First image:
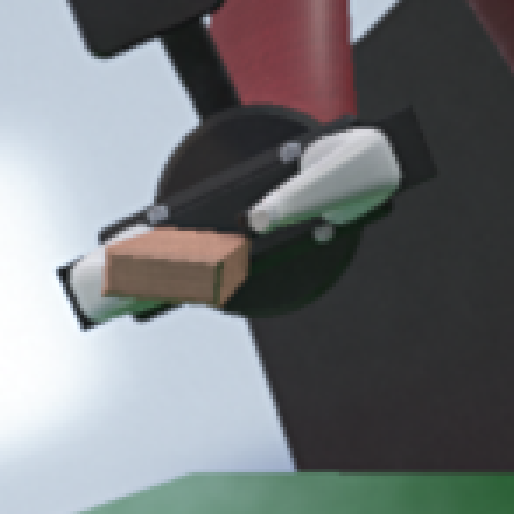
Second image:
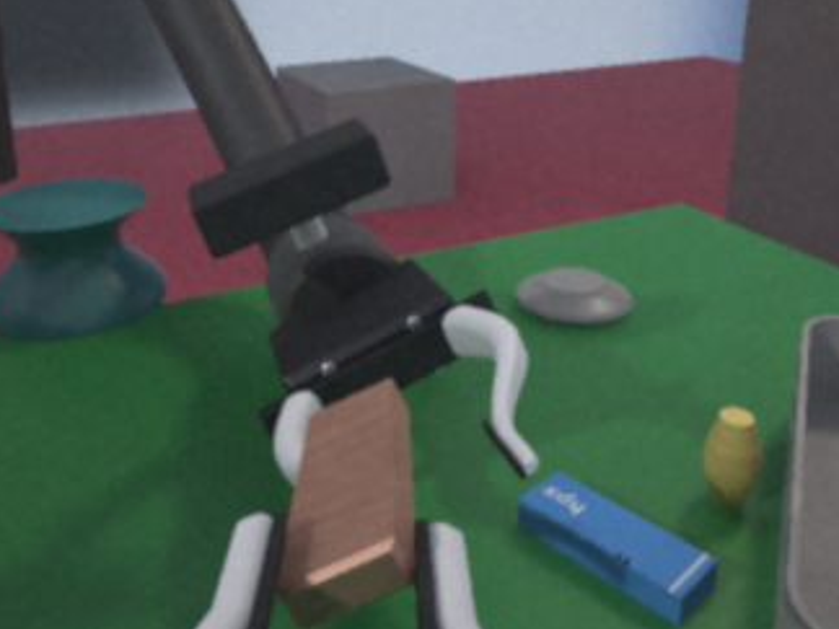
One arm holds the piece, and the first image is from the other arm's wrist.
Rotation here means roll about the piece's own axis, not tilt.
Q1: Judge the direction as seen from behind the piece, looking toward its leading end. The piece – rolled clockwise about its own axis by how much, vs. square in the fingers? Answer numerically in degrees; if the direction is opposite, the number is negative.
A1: -29

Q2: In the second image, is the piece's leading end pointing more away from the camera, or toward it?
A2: Away

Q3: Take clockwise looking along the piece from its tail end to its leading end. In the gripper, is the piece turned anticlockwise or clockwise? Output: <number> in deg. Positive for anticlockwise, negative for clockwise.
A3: 29

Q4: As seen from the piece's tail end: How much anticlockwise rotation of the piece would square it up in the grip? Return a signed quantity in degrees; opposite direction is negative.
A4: -29

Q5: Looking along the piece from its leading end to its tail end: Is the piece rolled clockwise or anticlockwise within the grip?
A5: Clockwise
